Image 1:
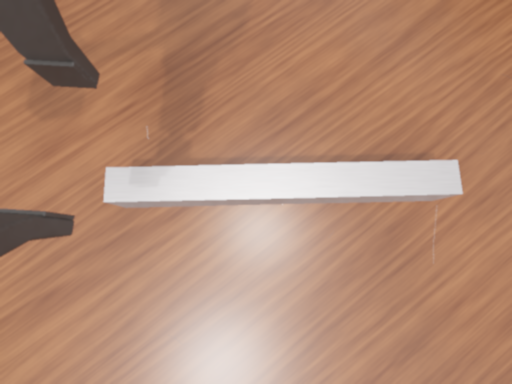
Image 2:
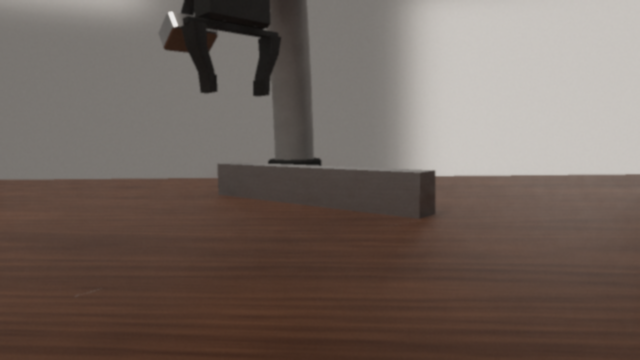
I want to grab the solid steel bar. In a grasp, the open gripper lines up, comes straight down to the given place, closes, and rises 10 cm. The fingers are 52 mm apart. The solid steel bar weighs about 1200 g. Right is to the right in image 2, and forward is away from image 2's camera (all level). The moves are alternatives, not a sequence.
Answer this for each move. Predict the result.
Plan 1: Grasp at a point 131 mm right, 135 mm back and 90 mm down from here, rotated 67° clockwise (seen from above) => It slips out as the fingers close.
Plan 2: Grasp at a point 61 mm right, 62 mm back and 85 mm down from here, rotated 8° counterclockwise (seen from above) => It's held firmly, and lifts cleanly.
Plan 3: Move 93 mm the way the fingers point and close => It swings in the fingers, since they grip too far from its center of mass.
